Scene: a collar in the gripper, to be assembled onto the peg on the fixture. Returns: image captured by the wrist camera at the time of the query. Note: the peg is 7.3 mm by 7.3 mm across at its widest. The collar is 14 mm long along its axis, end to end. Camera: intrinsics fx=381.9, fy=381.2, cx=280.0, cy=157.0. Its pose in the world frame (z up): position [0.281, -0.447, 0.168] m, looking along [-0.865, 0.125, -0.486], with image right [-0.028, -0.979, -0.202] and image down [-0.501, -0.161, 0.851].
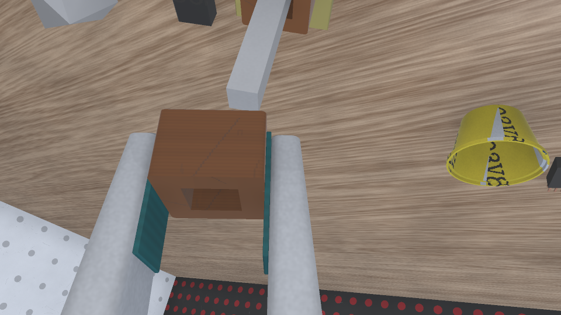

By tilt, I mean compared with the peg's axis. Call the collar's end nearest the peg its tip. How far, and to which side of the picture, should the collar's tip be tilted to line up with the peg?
10.7° to the right
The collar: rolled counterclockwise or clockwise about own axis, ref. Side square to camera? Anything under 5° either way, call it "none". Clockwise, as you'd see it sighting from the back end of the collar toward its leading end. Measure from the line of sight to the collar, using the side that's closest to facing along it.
counterclockwise
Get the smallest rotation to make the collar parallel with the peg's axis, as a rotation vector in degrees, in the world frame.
[-11, 0, 0]
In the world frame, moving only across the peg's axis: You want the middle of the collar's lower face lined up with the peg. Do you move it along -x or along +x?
-x
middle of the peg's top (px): (242, 100)
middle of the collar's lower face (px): (219, 137)
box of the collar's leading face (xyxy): [159, 107, 267, 161]
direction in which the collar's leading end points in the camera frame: [0.01, -0.87, 0.50]
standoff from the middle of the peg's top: 12.6 mm
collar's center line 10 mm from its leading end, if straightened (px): (205, 179)
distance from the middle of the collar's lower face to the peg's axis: 3.3 mm
